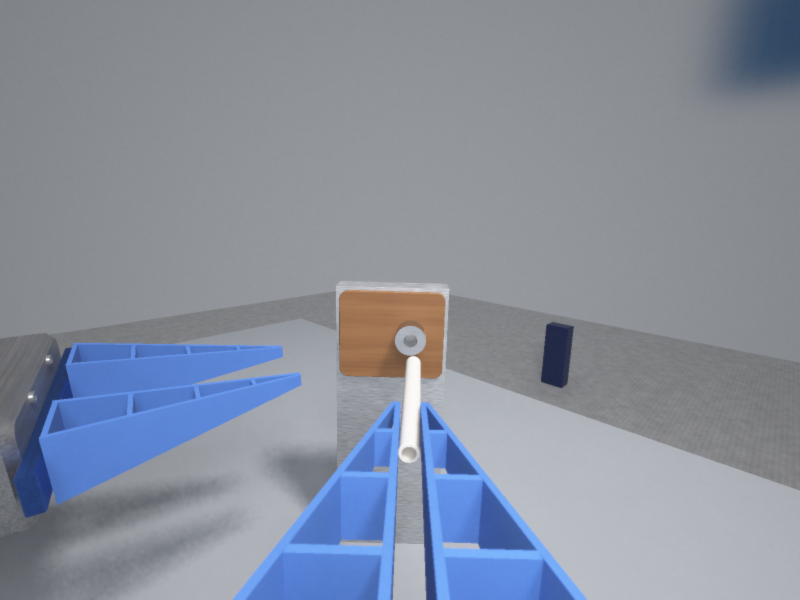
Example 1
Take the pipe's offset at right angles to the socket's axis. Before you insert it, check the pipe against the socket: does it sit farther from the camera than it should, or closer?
Closer
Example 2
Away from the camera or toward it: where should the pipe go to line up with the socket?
Away from it
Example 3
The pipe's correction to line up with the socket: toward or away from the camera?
Away
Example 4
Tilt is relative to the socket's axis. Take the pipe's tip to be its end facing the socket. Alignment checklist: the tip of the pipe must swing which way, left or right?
left
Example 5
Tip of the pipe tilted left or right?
Right
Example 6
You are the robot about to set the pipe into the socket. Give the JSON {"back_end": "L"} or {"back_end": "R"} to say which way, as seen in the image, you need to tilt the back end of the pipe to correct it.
{"back_end": "R"}
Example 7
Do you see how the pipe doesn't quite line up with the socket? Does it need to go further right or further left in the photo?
It needs to go further left.
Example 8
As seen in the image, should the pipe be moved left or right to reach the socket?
Left
